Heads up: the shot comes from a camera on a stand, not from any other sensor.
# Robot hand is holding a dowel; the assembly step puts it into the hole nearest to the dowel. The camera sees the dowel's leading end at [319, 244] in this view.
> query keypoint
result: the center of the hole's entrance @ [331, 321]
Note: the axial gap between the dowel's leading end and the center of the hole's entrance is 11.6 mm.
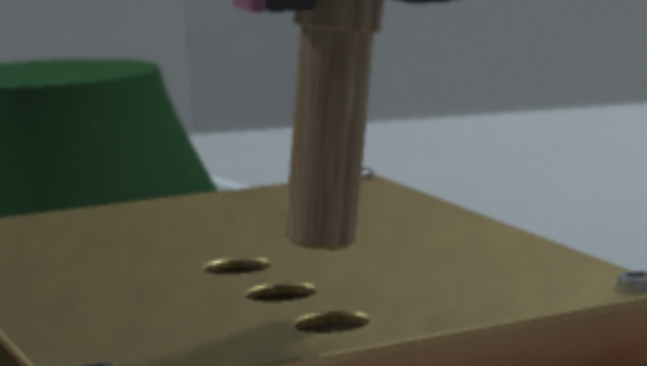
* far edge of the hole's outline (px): [331, 311]
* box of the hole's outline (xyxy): [293, 311, 369, 332]
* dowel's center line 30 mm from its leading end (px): [335, 49]
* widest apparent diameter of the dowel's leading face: 59 px
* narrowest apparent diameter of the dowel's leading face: 10 px
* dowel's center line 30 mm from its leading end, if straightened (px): [308, 50]

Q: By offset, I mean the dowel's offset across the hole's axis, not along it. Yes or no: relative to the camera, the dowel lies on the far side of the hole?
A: Yes

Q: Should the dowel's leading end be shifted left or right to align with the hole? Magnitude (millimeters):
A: right, 1.1 mm

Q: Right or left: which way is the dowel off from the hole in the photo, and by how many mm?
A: Left, 1.1 mm

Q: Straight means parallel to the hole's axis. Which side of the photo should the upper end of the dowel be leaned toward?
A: The left.

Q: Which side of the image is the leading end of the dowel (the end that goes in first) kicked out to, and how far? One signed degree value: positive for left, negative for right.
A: 8°
